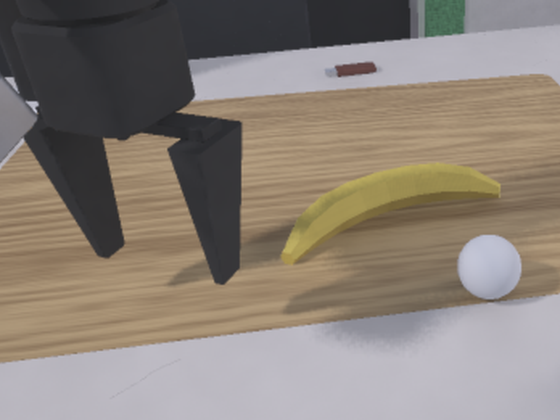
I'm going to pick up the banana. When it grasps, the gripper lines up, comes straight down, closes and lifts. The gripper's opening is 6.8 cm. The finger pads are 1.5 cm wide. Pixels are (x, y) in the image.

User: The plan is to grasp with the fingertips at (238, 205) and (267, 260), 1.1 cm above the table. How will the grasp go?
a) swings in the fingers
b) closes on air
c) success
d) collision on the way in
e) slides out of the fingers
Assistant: b
